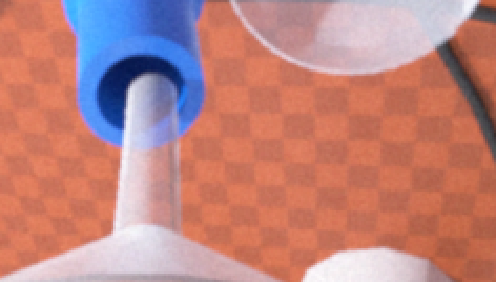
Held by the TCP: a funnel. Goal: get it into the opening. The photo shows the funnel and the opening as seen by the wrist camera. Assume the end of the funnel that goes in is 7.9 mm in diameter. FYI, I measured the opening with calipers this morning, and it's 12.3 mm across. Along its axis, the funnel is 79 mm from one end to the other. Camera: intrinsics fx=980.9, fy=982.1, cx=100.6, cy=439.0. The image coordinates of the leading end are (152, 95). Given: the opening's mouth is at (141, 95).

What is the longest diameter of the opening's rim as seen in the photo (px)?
91
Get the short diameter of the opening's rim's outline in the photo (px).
80
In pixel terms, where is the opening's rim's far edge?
(144, 134)
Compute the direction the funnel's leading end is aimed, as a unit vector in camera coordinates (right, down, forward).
[0.05, -0.79, 0.61]
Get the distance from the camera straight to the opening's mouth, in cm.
14.0 cm
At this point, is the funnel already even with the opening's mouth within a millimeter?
Yes
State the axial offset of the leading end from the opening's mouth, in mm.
0.4
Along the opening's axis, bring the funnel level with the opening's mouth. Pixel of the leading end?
(152, 94)
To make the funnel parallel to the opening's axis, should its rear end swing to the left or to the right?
Right
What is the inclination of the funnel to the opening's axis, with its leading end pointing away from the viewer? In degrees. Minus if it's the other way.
0.4
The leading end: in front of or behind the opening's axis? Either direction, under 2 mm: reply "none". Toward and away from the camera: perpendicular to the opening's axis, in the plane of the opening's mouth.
none
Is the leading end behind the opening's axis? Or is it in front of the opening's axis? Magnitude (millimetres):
0.0 mm
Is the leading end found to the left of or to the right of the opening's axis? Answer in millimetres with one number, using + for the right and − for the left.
1.5
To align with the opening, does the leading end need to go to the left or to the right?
Left
